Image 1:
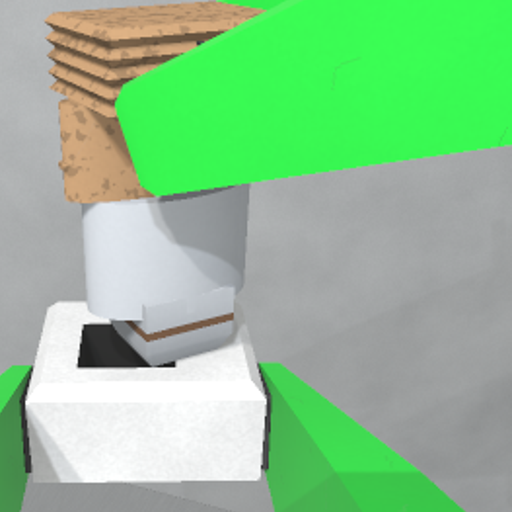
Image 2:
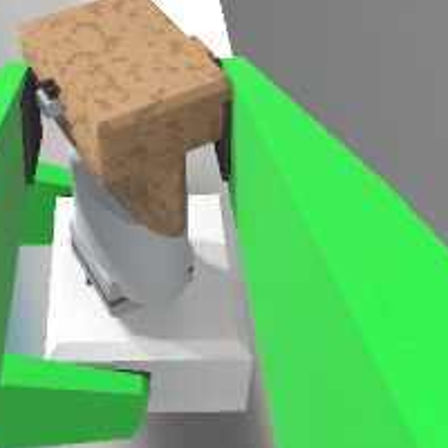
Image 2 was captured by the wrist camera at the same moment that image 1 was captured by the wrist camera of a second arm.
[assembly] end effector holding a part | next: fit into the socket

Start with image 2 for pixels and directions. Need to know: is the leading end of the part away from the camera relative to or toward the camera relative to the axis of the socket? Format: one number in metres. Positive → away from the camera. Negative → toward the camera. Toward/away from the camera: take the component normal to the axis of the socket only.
-0.0074

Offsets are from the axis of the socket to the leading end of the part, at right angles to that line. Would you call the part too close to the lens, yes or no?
Yes

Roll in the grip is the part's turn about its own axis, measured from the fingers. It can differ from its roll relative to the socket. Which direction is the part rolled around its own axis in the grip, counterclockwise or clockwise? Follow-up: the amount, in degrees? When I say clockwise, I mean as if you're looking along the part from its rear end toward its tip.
counterclockwise, 26 degrees

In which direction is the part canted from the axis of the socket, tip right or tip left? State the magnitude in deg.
right, 1 degree

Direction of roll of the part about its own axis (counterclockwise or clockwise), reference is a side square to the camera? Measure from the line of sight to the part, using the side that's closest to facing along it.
counterclockwise

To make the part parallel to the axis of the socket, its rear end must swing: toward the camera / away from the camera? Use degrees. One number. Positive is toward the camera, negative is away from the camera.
0

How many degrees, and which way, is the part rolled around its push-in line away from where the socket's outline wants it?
26° counterclockwise.

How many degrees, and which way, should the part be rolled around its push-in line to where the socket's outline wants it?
26° clockwise.

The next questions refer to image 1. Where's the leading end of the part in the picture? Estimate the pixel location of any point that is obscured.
[167, 341]

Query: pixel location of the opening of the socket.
[127, 344]

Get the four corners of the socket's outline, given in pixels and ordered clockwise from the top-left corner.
[83, 323], [172, 322], [176, 367], [76, 368]

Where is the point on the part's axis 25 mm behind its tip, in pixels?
[167, 210]

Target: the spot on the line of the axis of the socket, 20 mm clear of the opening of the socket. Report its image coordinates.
[124, 241]

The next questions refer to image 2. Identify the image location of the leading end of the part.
[132, 278]

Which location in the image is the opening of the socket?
[130, 249]

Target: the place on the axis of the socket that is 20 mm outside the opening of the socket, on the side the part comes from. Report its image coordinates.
[129, 177]

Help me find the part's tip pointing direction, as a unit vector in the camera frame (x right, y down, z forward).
[0.05, 0.79, 0.61]

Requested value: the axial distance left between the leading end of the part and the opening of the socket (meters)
0.0004 m

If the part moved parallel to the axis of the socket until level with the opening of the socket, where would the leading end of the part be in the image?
[132, 279]

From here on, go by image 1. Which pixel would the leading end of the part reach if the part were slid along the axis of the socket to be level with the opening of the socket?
[167, 343]
